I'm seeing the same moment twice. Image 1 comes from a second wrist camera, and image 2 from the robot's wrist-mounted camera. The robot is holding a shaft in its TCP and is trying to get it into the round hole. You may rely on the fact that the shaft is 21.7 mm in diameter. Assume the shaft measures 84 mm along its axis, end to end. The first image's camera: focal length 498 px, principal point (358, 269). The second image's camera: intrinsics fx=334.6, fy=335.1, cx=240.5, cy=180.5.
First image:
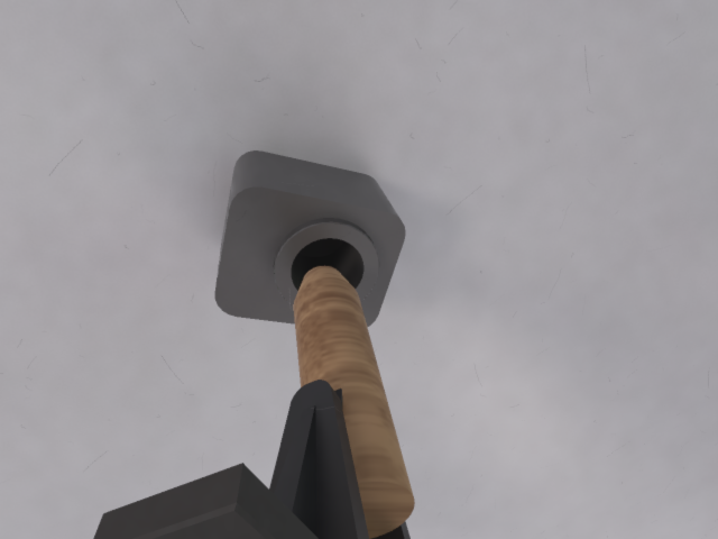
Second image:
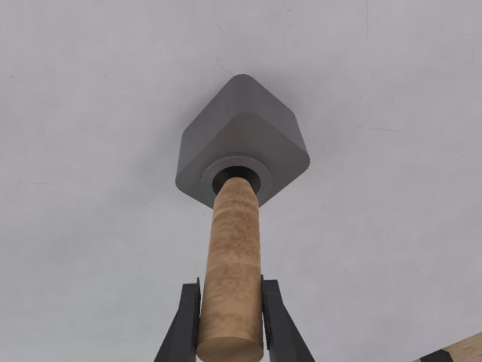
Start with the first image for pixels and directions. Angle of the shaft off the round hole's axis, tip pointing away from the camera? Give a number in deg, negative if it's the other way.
-4.8
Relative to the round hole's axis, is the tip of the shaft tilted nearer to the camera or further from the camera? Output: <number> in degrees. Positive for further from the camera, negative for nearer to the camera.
-4.8
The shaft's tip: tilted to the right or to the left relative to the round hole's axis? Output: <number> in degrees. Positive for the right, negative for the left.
1.7
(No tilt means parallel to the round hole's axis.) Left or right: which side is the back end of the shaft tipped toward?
Left
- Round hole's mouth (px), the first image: (327, 271)
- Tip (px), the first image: (322, 282)
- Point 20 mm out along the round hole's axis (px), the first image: (335, 301)
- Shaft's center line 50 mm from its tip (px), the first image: (342, 391)
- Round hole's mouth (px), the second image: (236, 184)
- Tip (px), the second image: (237, 188)
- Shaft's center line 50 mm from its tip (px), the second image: (233, 267)
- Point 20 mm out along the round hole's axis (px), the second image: (238, 212)
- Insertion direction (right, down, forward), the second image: [-0.05, -0.65, 0.75]
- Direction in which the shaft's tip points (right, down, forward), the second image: [0.02, -0.62, 0.79]
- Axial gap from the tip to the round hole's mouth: 5.5 mm
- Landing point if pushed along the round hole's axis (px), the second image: (236, 181)
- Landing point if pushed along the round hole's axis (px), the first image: (320, 274)
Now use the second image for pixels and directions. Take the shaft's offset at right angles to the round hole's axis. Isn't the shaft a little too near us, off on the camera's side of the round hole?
Yes
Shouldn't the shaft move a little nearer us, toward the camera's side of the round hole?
No
